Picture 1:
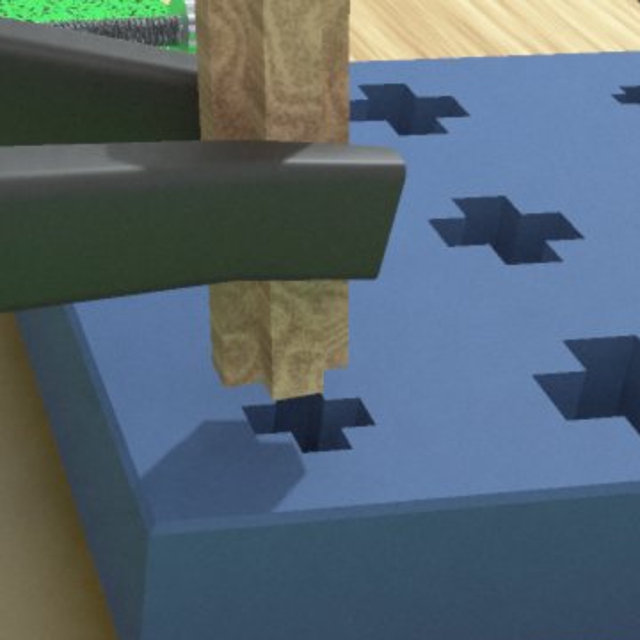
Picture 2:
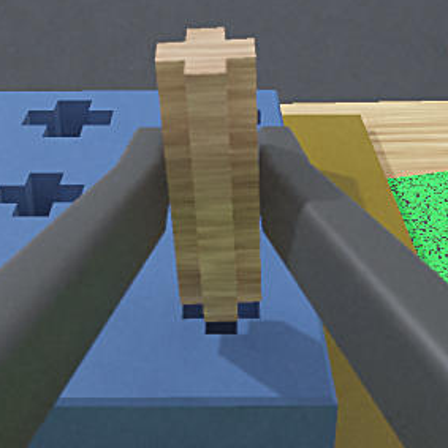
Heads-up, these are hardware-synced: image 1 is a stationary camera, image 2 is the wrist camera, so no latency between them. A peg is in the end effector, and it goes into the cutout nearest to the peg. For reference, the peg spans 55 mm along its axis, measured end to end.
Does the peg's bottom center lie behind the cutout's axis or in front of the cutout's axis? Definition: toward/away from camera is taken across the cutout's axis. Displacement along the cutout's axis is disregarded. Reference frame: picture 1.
In front

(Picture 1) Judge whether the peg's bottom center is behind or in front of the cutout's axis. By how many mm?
In front, 1.7 mm

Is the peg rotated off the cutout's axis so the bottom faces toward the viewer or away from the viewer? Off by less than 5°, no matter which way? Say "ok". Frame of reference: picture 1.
ok

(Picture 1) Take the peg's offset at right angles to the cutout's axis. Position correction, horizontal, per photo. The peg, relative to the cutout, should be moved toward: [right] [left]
Right

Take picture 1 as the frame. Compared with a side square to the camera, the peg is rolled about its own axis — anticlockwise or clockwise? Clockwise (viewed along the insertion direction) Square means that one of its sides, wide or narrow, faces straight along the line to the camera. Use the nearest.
Anticlockwise

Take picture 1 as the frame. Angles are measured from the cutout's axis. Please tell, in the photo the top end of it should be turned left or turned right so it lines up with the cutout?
right

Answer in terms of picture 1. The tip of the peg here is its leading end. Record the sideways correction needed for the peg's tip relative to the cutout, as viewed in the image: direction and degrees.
Left, 7.4°
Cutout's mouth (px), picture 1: [308, 415]
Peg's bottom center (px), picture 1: [279, 364]
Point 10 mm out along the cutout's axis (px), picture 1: [317, 351]
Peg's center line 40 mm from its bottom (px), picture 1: [272, 68]
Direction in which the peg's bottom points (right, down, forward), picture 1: [0.09, 0.82, 0.56]
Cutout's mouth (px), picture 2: [220, 308]
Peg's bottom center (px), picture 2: [220, 291]
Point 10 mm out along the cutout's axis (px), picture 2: [220, 270]
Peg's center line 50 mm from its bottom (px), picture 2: [207, 76]
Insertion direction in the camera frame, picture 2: [0.01, 0.90, 0.43]
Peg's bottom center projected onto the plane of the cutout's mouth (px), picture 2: [220, 323]
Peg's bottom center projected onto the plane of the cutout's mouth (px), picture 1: [272, 418]

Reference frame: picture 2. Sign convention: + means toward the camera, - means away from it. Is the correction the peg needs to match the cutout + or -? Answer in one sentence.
The correction is -.

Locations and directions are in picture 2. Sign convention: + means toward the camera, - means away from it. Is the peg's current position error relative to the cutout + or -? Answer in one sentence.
The error is +.
